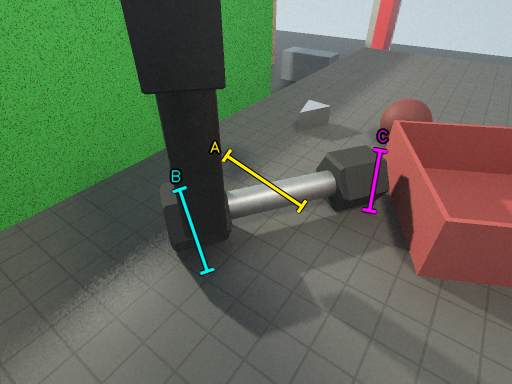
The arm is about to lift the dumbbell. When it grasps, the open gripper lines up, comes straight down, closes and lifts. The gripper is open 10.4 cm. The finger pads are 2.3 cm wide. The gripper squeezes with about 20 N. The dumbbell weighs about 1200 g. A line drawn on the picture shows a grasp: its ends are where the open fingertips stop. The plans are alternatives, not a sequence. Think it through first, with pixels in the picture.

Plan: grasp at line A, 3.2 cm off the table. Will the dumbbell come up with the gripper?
Open fingertips: [226, 155] and [302, 206]
Way in: clear.
The fingers overlap it by 0.5 cm from their tips.
They meet a corner or a slope.
That's too steep for friction to hold.
Answer: No

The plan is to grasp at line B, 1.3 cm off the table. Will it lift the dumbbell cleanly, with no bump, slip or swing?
Open fingertips: [179, 189] and [207, 271]
Way in: clear.
The fingers overlap it by 3.6 cm from their tips.
Width at the pads: 5.6 cm
Once gripped, the pads press on it head-on.
Weight: about 1200 g
Center of mass: [279, 194], 8.0 cm horizontally from the middle of where it's gripped
That's more twist than the pads can resist.
Answer: No
